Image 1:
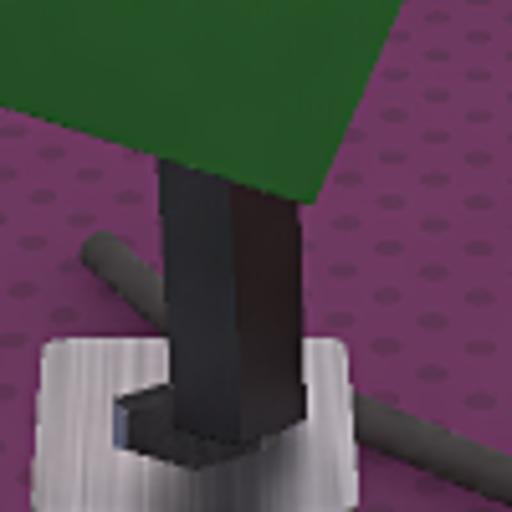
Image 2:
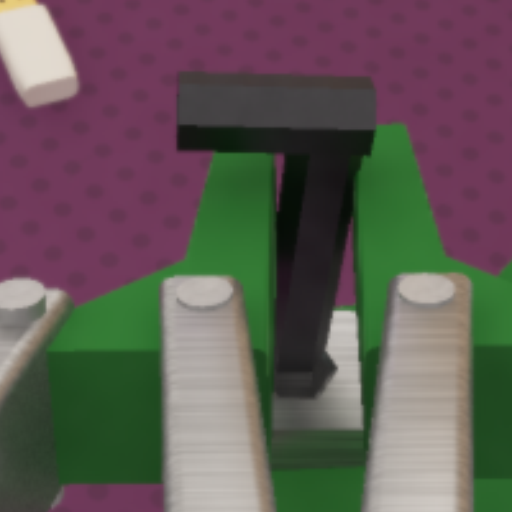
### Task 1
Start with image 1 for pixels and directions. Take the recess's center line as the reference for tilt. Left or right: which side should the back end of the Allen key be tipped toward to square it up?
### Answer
Right
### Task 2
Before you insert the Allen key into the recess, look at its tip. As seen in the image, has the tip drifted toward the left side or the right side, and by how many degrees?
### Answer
The right side, 2 degrees
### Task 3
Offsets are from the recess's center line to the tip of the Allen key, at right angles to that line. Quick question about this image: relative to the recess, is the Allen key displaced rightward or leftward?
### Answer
It's displaced rightward.
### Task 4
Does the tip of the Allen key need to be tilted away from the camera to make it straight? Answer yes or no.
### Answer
no
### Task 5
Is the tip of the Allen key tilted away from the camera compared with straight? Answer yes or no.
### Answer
yes
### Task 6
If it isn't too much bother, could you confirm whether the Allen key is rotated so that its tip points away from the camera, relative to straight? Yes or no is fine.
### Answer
Yes
